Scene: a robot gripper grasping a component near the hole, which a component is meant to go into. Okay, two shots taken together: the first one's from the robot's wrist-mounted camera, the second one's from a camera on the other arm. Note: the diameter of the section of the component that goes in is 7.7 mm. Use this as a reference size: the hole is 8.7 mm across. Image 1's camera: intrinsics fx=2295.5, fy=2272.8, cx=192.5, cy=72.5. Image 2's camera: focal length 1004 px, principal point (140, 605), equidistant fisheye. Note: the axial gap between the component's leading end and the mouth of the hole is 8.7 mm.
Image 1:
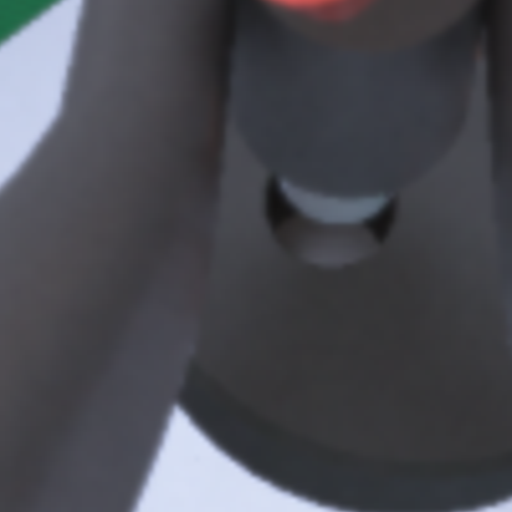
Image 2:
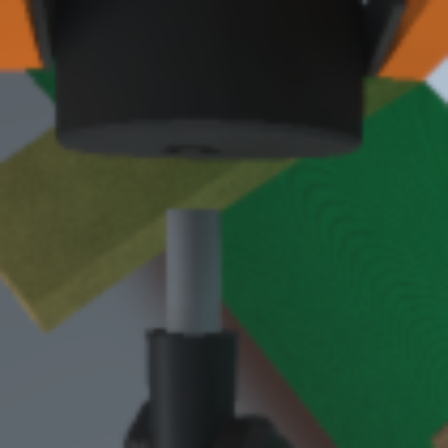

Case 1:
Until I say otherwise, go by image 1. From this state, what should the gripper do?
It's lined up and straight, so push it straight in.
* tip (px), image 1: (338, 167)
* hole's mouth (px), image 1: (330, 202)
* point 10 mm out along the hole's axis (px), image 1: (335, 161)
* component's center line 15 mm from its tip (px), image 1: (346, 98)
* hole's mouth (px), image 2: (191, 150)
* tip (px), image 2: (192, 208)
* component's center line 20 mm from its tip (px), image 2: (192, 344)
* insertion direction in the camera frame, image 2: [0.00, -0.94, -0.35]
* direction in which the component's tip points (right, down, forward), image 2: [-0.01, -0.94, -0.35]
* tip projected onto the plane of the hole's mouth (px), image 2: (192, 150)
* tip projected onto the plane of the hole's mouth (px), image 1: (334, 202)
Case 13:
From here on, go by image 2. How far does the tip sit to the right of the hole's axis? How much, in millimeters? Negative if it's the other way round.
+0.2
